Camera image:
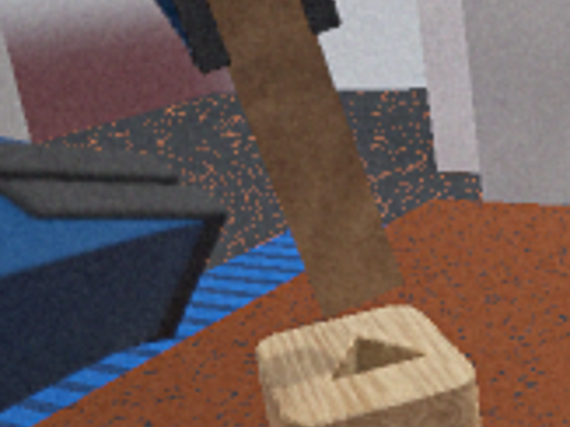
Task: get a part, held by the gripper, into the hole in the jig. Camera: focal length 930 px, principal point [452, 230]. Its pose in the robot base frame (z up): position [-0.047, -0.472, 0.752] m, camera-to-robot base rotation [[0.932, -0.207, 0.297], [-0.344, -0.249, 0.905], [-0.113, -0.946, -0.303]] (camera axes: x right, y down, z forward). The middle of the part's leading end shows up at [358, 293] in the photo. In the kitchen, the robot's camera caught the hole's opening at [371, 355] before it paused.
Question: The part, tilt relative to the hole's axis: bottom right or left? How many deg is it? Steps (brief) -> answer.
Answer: Bottom at [358, 293]
50 mm back along its center line: [289, 107]
If it were straight, that would be at [327, 97]
The difference has a component of 39.1 px left
At about 4.3 px/mm, that's 39.1 / 4.3 = 9.1 mm
Its back end leans asin(9.1 / 50) = 10° that way, so its bottom points right
So: right, 10 degrees
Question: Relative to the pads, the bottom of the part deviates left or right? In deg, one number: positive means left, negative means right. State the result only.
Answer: 0
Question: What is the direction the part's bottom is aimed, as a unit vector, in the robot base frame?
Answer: [0.19, 0.00, -0.98]
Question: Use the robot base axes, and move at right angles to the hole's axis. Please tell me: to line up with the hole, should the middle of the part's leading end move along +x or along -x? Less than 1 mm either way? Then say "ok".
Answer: ok
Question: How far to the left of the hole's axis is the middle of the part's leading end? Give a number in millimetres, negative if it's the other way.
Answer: 0.9
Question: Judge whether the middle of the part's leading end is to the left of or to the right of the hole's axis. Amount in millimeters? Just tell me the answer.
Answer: left, 0.9 mm
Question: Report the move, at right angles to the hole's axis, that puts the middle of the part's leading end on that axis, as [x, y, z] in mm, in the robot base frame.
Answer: [0.0, -4.6, 0.0]
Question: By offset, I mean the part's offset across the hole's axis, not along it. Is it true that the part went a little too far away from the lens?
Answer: Yes
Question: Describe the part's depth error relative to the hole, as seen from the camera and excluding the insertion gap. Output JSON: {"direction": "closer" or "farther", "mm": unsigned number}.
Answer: {"direction": "farther", "mm": 4.5}
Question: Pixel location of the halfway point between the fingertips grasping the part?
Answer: [266, 46]
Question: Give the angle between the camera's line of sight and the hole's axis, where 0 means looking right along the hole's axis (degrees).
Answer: 65 degrees
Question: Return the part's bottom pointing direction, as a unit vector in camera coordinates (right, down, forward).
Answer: [0.28, 0.89, 0.35]
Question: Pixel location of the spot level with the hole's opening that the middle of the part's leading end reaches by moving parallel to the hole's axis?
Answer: [367, 349]
